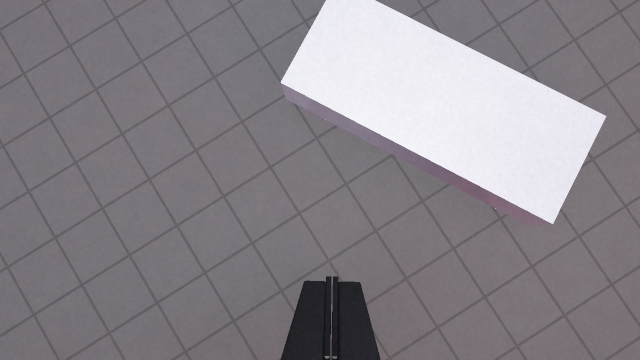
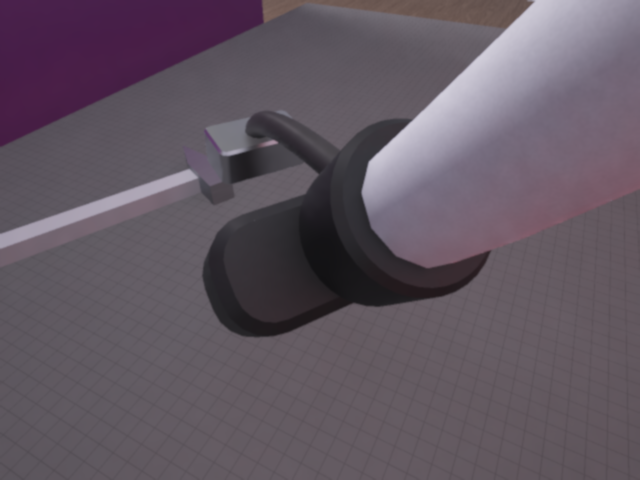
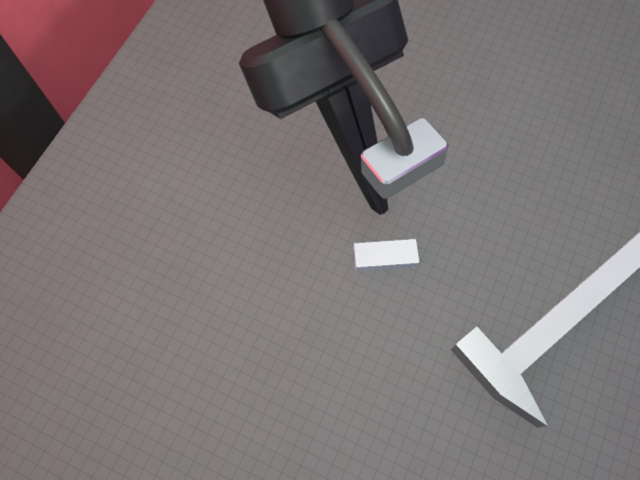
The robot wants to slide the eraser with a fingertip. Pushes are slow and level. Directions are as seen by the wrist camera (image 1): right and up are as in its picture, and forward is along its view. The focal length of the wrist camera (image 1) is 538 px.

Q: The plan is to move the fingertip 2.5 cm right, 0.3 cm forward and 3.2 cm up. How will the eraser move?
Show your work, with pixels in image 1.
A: The push goes from [331, 306] to [470, 129].
In image 1, it goes mostly up.
The center of mass is at [435, 107].
The push's line passes right of the center of mass.
Pushing up, right of the center of mass, turns it counterclockwise.
Answer: It slides, and turns counterclockwise by about 25° (seen from above).
